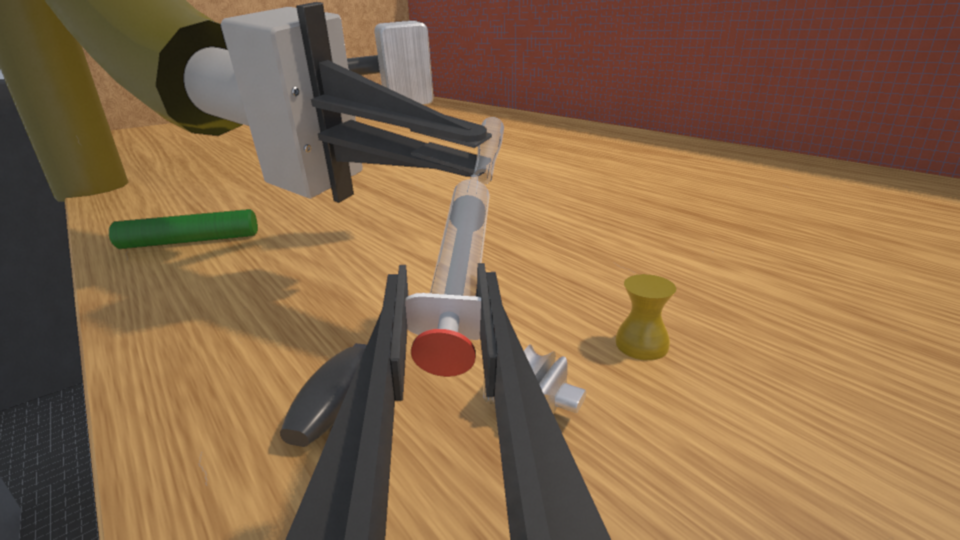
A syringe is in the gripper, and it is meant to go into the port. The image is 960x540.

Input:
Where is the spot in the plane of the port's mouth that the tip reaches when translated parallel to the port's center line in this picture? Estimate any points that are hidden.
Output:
(476, 169)

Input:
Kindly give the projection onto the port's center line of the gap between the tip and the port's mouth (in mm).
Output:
8.7

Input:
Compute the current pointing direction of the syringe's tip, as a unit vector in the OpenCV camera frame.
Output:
[0.07, -0.62, 0.78]

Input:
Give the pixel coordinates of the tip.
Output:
(474, 177)

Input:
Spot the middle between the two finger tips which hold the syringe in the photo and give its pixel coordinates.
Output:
(442, 283)

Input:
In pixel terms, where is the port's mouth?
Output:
(482, 176)

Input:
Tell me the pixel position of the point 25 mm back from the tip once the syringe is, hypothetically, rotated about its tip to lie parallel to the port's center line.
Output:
(468, 205)

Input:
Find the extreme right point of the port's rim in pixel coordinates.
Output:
(487, 177)

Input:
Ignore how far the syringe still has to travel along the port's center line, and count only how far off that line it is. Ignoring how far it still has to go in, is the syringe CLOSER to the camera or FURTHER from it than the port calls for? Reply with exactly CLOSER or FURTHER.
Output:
CLOSER

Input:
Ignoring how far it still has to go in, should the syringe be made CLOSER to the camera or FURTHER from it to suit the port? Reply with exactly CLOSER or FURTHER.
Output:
FURTHER

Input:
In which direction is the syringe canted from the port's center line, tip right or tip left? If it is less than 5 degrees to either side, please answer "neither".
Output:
neither

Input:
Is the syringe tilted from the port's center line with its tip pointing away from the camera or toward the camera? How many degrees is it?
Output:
1 degree toward

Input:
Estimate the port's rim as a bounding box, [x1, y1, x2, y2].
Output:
[477, 172, 487, 181]

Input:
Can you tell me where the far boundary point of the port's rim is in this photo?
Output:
(481, 181)

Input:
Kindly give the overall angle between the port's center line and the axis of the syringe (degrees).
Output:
2
